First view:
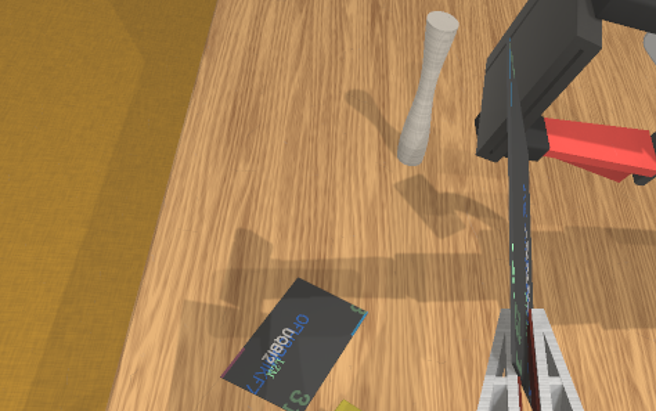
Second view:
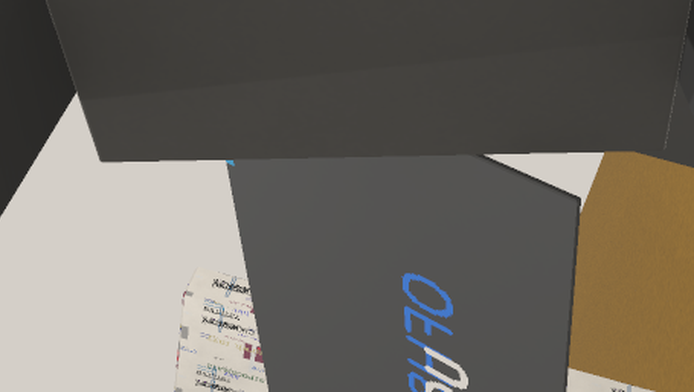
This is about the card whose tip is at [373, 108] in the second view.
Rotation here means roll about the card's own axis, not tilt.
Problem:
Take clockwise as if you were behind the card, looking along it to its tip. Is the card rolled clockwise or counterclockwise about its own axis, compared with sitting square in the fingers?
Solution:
counterclockwise
